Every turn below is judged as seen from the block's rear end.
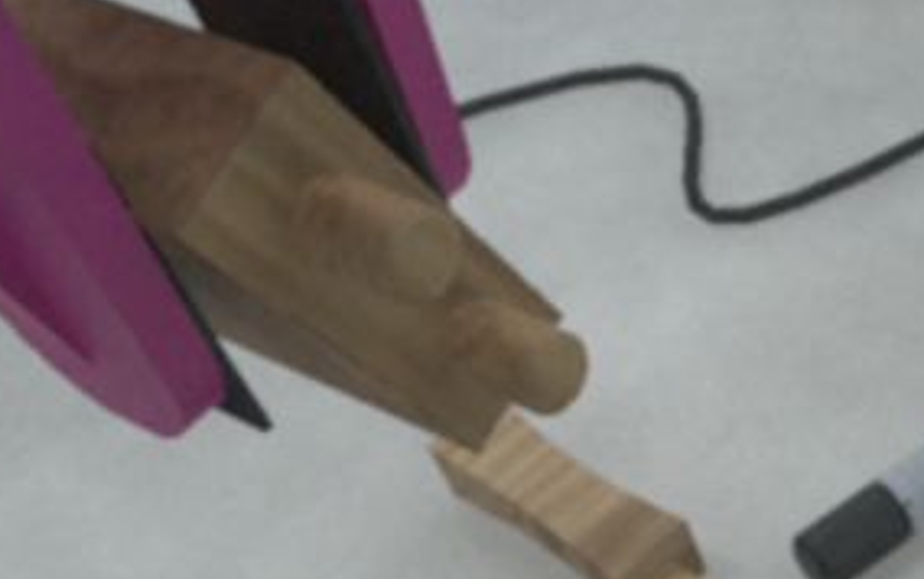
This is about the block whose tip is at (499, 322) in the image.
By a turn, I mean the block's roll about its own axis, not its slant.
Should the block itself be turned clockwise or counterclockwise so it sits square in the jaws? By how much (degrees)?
19 deg counterclockwise
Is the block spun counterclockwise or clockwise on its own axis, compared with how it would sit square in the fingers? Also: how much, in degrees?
19 deg clockwise
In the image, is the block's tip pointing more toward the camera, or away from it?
toward
